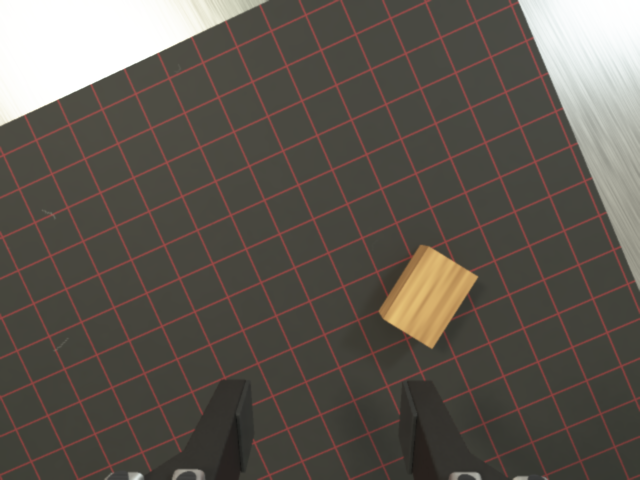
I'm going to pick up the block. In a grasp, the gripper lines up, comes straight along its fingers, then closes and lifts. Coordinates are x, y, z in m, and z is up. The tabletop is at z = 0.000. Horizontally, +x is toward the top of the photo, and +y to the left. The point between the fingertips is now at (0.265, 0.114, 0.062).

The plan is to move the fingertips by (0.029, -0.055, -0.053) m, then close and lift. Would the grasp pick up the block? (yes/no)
no
